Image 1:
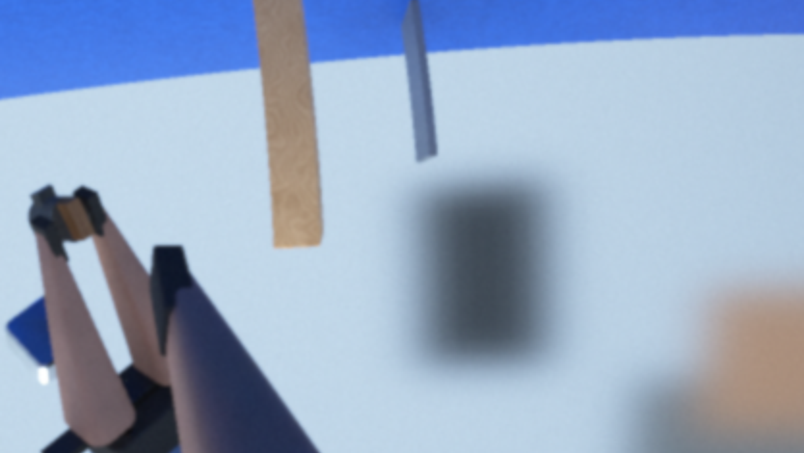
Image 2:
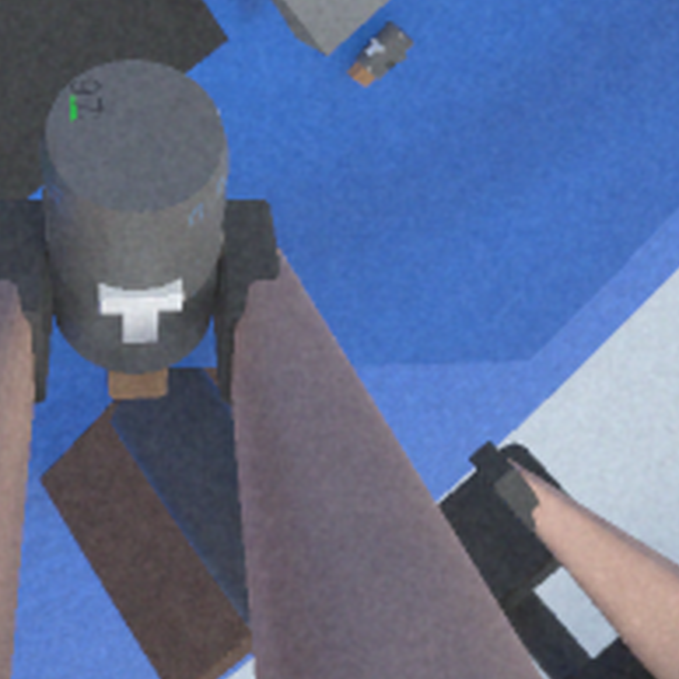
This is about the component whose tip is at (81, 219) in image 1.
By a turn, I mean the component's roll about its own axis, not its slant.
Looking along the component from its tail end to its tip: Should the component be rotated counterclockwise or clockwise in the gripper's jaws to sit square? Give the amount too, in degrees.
clockwise, 4°

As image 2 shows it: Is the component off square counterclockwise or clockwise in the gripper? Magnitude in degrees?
counterclockwise, 4°

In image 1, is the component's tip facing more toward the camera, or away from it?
toward

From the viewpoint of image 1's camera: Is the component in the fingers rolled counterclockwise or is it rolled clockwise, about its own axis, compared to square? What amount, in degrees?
clockwise, 4°

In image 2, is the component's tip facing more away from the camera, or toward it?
away

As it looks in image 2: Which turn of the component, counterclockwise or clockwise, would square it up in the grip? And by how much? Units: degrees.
clockwise, 4°
